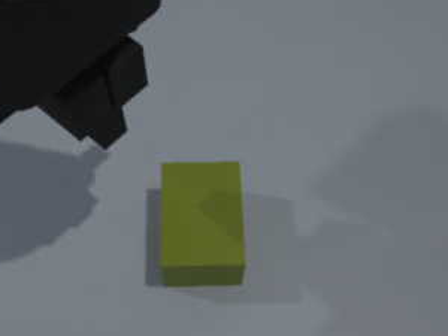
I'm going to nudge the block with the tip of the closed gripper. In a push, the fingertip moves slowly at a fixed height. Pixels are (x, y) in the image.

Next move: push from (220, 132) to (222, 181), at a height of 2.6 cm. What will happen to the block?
It slides, and turns clockwise by about 20° (seen from above).
